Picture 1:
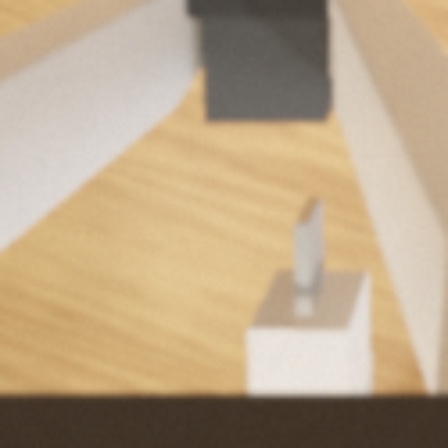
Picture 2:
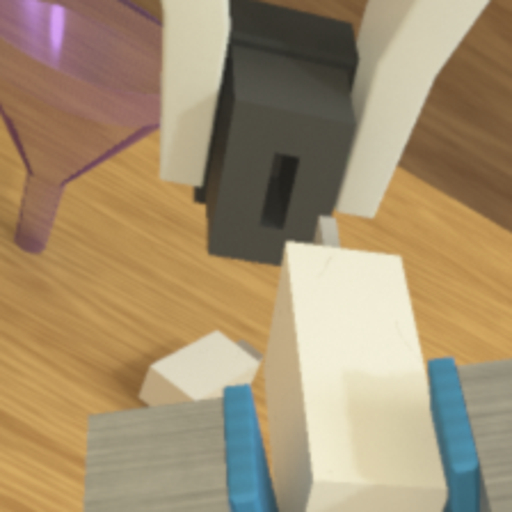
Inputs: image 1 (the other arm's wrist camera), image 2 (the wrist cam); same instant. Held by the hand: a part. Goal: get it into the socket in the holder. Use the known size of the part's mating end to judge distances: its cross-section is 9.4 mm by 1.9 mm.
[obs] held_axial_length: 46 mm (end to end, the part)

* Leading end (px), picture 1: [308, 210]
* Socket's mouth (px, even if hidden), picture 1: [280, 95]
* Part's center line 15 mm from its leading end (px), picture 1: [311, 320]
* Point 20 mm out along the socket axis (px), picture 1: [284, 243]
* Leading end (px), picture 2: [320, 249]
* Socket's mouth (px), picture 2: [279, 192]
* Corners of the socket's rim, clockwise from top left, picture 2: [274, 152], [300, 157], [283, 230], [259, 225]
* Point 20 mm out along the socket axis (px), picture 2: [289, 291]
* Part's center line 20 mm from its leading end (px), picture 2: [336, 361]
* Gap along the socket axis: 14 mm
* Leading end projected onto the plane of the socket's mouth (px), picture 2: [310, 180]
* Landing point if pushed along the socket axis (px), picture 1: [305, 101]

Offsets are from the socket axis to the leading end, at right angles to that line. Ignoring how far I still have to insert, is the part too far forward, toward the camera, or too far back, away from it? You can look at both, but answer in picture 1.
It's too far forward.

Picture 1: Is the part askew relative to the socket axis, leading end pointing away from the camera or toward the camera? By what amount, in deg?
0.3° away

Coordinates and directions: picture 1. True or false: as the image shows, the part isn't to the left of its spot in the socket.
True

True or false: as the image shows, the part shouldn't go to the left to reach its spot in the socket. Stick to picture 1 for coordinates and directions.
False

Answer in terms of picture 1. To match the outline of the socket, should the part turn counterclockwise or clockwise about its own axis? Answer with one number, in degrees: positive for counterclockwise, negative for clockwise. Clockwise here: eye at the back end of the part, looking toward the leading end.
-2.7

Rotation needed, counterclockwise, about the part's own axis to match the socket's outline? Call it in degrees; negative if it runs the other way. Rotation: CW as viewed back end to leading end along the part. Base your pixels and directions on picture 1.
-2.7

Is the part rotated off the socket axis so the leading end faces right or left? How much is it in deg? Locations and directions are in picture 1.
0.2° left
